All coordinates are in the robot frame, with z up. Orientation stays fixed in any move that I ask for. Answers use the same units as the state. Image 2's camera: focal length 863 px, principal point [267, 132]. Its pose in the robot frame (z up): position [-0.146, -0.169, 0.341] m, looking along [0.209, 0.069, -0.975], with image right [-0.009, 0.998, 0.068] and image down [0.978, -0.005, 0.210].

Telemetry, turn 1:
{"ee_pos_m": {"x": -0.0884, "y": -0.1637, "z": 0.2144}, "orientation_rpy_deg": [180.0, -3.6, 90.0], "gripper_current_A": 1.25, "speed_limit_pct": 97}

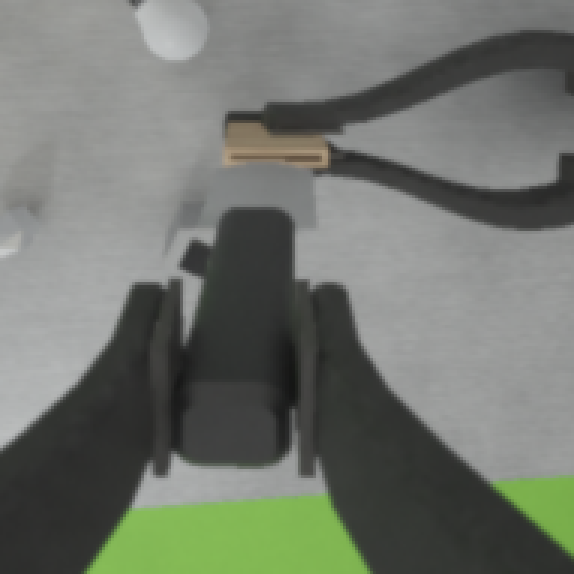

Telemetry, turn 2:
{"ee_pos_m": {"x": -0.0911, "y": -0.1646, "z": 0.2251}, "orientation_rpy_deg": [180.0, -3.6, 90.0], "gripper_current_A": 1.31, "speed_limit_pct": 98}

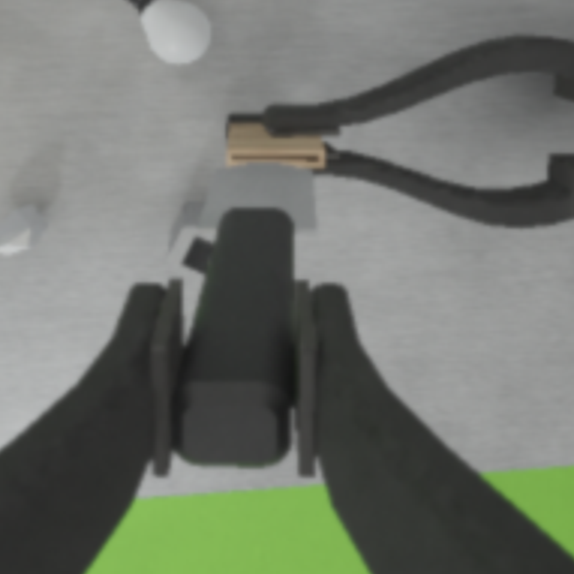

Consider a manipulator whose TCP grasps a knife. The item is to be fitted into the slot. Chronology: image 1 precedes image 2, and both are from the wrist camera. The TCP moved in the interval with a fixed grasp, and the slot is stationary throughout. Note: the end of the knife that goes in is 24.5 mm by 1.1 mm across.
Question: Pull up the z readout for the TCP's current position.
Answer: 0.2251
